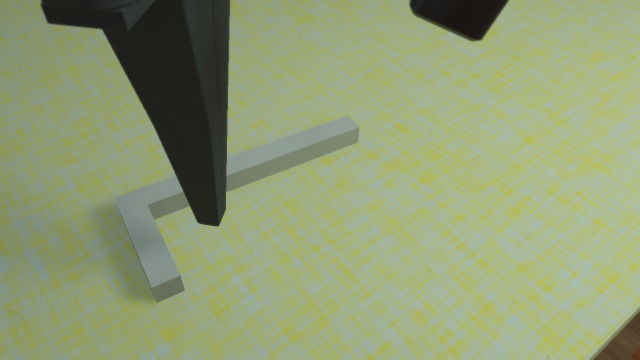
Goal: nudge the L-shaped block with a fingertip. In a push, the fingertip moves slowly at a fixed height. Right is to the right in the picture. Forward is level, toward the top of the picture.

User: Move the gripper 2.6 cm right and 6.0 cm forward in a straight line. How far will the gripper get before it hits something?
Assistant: All the way
